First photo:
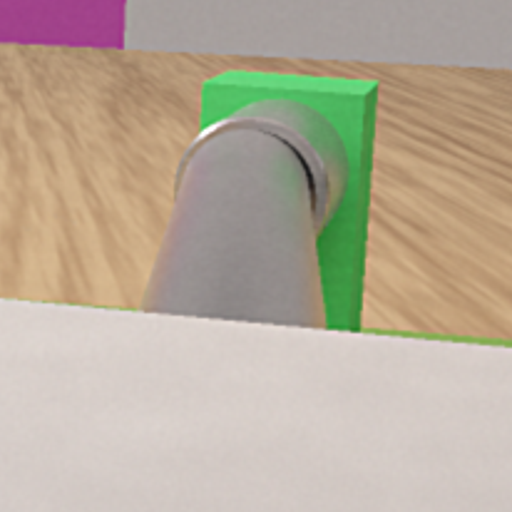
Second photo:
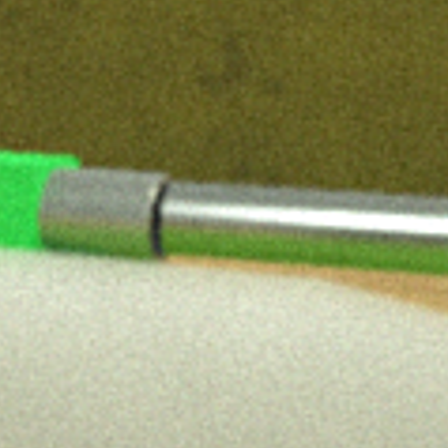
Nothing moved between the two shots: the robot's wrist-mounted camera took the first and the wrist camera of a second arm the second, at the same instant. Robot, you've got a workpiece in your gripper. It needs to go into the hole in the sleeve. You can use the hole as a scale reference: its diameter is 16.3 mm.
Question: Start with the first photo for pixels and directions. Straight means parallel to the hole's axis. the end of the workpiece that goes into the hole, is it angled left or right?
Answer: left

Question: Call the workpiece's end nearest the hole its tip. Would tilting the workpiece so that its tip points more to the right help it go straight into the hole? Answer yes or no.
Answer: yes

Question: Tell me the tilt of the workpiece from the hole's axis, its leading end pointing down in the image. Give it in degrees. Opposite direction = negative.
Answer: -0.8
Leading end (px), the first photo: (245, 192)
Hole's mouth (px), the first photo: (251, 195)
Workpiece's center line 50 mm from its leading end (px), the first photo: (237, 271)
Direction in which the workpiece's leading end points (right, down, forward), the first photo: [-0.03, -0.20, 0.98]
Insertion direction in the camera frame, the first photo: [0.11, -0.19, 0.98]
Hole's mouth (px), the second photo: (164, 220)
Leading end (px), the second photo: (169, 218)
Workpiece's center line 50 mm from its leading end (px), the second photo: (413, 235)
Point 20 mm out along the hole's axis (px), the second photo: (255, 228)
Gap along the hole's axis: 1.2 mm
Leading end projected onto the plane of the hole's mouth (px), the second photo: (163, 218)
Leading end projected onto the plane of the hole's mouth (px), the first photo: (246, 191)

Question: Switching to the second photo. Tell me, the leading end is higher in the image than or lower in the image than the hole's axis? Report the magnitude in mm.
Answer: Higher, 0.4 mm

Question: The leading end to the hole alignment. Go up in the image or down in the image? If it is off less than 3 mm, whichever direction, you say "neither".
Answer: neither
